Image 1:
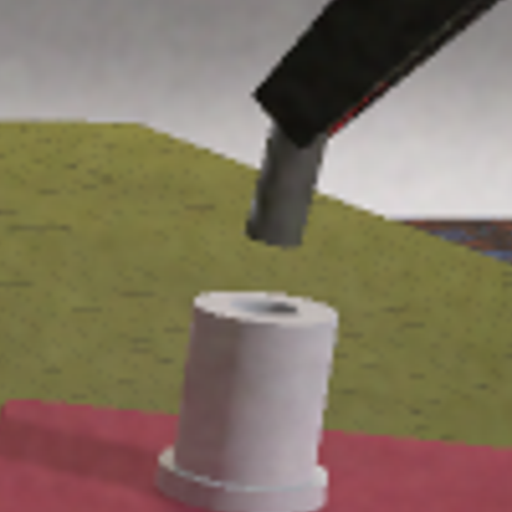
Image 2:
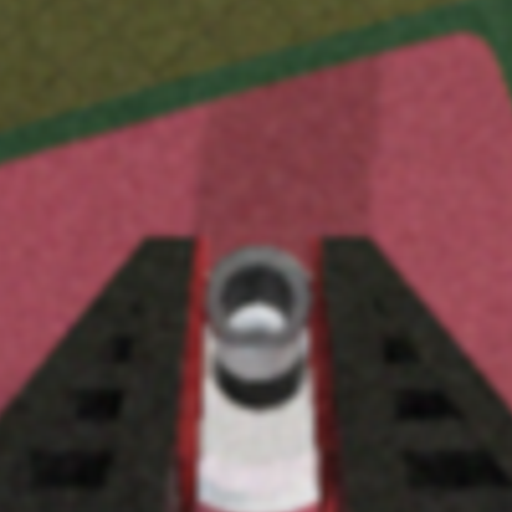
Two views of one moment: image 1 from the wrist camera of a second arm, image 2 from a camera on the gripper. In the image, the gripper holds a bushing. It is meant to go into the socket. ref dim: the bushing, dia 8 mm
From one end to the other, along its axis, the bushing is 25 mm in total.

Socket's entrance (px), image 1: (265, 307)
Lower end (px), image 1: (271, 239)
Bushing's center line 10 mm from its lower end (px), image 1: (290, 168)
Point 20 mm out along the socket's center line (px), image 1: (286, 163)
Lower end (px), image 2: (257, 335)
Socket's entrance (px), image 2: (257, 362)
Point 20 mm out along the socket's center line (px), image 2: (257, 313)
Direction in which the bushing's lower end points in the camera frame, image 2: [0.00, 0.10, 0.99]
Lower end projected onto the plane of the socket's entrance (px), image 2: (258, 357)
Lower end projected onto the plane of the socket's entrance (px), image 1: (262, 306)
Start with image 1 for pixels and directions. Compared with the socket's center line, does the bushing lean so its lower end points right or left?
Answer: Left
